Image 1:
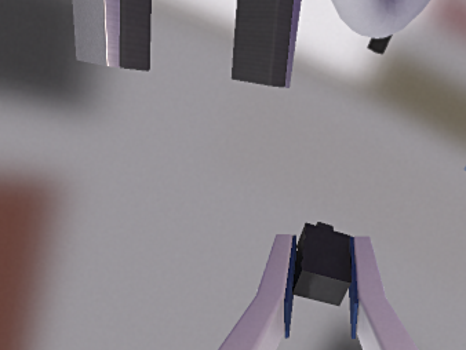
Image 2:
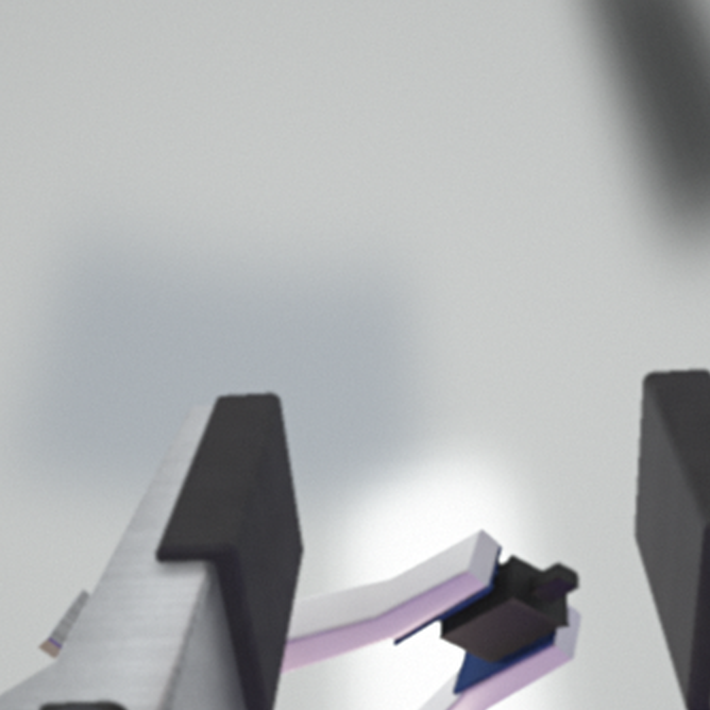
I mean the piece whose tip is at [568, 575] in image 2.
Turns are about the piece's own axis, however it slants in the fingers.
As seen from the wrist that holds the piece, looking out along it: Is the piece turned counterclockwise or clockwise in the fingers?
Clockwise
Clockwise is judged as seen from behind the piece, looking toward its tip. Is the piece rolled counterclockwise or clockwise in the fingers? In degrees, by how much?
18 degrees clockwise
